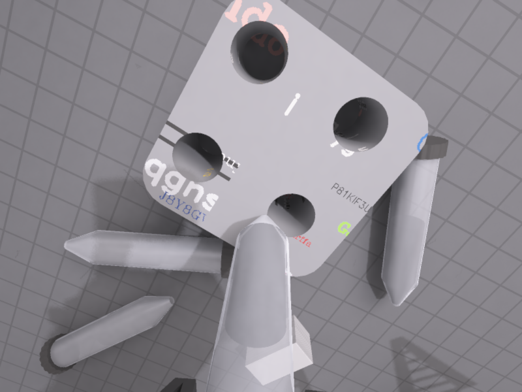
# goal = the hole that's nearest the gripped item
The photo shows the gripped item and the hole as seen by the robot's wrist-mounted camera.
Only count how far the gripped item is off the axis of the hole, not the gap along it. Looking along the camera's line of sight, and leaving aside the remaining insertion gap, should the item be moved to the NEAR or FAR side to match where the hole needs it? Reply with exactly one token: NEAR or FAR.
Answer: NEAR
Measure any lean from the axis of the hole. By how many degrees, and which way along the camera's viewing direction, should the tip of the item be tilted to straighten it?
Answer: 6° away from the camera
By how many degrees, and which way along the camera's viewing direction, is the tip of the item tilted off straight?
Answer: 6° toward the camera
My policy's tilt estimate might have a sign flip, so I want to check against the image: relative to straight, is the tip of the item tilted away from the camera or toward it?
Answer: The tip is tilted toward the camera.
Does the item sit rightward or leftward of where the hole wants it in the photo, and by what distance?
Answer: Leftward, 9.4 mm
